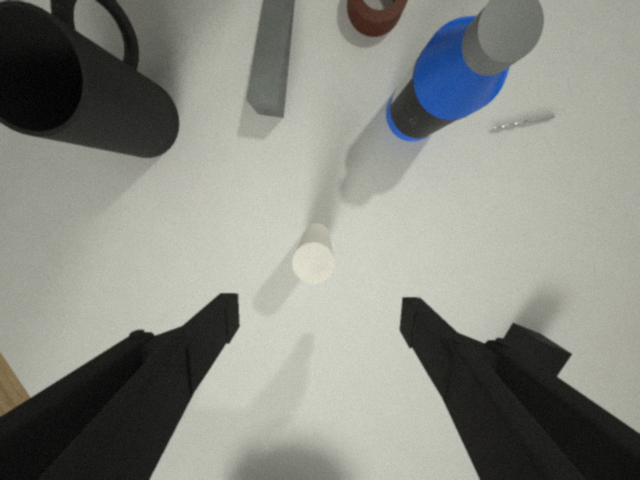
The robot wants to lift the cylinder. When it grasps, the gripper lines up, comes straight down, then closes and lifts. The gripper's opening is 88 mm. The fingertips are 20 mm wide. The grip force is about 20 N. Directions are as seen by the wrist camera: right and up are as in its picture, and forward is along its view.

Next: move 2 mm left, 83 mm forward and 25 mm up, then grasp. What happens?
It's held firmly, and lifts cleanly.

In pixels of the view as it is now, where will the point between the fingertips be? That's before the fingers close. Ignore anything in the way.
[317, 256]

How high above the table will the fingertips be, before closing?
41 mm

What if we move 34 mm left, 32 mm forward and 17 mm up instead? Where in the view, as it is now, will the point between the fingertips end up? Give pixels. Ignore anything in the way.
[269, 272]

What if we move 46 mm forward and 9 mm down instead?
[319, 305]

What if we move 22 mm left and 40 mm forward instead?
[288, 295]

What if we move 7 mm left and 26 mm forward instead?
[308, 300]
